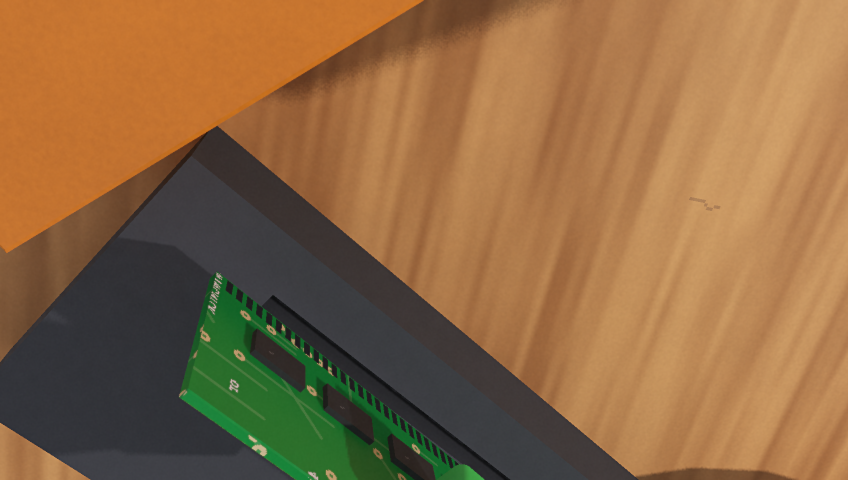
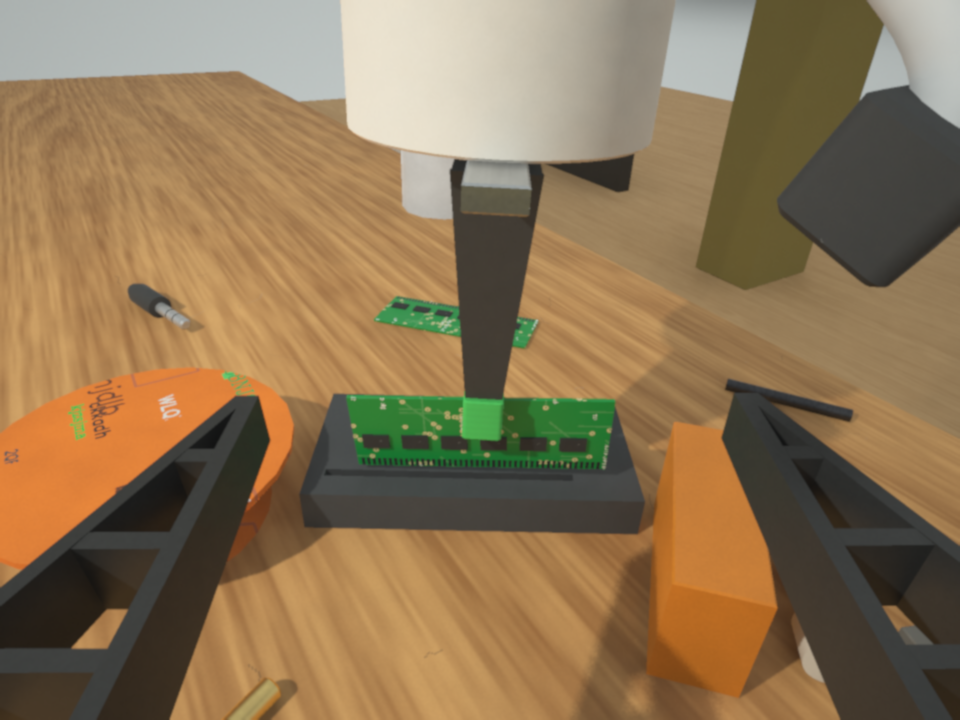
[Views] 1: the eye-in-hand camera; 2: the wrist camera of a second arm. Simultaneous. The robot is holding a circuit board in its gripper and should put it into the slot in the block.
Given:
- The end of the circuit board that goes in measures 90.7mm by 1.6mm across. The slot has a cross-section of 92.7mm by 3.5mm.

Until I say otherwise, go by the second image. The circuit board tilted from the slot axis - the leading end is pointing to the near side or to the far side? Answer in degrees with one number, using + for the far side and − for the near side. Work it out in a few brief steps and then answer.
If it were straight, the circuit board would be seen about 49° from end-on
It's seen about 42° from end-on
Its back end leans 49 - 42 = 7° to the near side, so its leading end points to the far side
Answer: 7

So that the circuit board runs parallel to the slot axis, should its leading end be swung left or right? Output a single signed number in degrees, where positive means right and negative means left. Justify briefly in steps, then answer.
Leading end at (481, 465)
10 mm back along its center line: (480, 446)
If it were straight, that would be at (482, 444)
The difference has a component of 1.3 px left
At about 2.77 px/mm, that's 1.3 / 2.77 = 0.5 mm
Its back end leans asin(0.5 / 10) = 3° that way, so its leading end points right
Answer: -3

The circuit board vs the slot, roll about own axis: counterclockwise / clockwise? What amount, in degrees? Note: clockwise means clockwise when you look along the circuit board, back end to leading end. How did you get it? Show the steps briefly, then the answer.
Across its leading end, its midline runs from (365, 463) to (598, 467)
Matched to the slot, that would run from (364, 466) to (597, 464)
So it's rolled about 2° clockwise
Answer: 2° clockwise

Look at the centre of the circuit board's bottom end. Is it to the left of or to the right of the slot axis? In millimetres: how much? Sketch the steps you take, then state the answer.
Leading end at (481, 465), slot at (449, 474)
Gap along the axis ≈ 4.9 mm
Pushed straight in, it lands at (480, 475)
Its miss has a component of 31.2 px right
Scale that way ≈ 2.68 px/mm
Offset = 31.2 / 2.68 = 11.6 mm
Answer: 11.6 mm right
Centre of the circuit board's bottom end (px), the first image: (416, 435)
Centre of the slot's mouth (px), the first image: (462, 452)
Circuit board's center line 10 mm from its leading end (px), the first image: (424, 471)
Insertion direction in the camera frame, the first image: [-0.03, -0.42, 0.91]
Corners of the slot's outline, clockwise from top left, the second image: (327, 468), (571, 474), (572, 480), (325, 475)
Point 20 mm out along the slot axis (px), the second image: (449, 432)
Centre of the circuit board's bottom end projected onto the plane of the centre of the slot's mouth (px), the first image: (416, 417)
